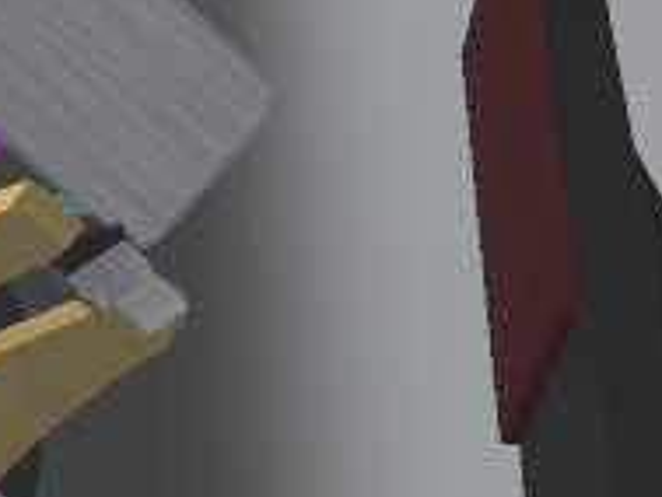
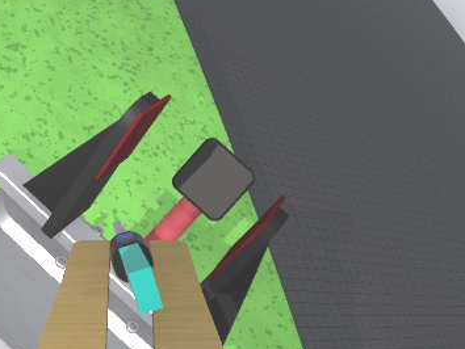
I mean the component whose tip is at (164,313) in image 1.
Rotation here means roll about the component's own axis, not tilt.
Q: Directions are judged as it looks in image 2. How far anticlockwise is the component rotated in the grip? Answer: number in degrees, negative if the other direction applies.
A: +17

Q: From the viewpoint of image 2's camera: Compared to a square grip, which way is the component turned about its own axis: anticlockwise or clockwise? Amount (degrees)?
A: anticlockwise, 17°

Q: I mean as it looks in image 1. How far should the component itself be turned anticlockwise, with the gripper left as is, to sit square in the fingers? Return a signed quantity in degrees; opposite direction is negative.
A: +17

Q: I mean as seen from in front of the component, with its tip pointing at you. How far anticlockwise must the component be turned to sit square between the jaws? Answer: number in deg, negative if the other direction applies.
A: +17

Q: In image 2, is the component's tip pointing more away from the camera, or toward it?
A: away
